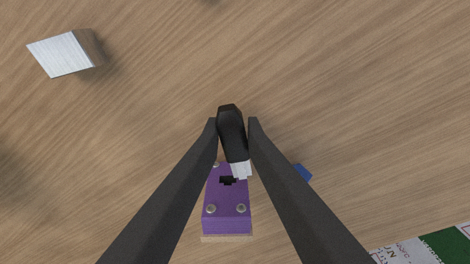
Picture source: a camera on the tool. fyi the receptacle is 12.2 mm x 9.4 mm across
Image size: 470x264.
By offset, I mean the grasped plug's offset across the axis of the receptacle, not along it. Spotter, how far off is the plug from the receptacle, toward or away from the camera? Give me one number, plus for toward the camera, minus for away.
+7 mm
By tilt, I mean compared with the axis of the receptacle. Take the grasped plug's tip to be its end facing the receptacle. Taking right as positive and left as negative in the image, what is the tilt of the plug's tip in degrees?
11°
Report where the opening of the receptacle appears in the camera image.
[227, 179]
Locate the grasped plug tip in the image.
[242, 173]
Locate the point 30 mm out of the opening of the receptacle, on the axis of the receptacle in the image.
[226, 145]
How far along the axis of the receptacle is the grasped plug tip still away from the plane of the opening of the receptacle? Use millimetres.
13 mm
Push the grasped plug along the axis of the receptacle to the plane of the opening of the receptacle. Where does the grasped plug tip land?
[242, 186]
